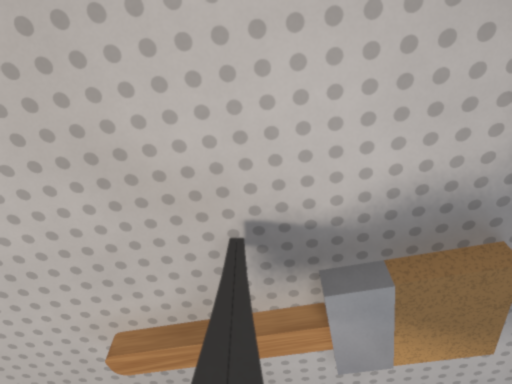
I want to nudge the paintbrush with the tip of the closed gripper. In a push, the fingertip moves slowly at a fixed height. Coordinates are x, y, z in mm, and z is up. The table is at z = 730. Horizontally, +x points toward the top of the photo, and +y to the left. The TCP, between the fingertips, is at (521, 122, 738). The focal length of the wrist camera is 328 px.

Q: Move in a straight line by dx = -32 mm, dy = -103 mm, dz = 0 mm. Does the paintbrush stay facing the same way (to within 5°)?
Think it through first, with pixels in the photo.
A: The push goes from (237, 247) to (491, 303).
In the photo, it goes mostly right.
The center of mass is at (340, 324). Projected to the push's height, it's at (341, 329).
The push's line passes above the center of mass.
Pushing right, above the center of mass, turns it clockwise.
Answer: No.

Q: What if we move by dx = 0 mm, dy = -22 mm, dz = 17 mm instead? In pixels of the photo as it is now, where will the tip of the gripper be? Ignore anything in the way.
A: (305, 286)

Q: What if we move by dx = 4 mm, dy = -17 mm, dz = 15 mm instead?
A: (289, 272)

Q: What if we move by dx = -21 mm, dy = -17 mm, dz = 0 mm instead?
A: (282, 286)

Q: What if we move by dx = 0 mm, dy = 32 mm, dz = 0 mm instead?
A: (147, 248)
